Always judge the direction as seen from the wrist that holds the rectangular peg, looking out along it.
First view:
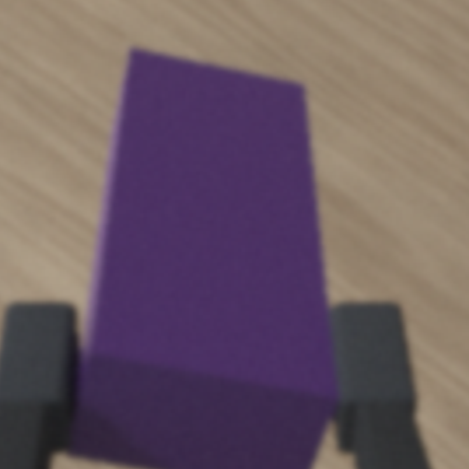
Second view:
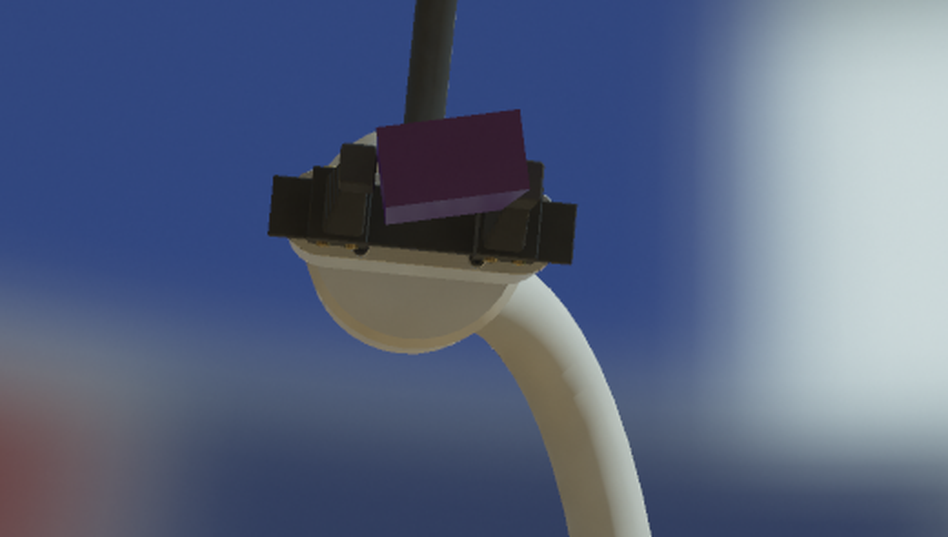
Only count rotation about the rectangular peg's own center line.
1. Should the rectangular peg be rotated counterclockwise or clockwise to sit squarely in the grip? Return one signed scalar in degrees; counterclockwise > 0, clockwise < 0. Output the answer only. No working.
13
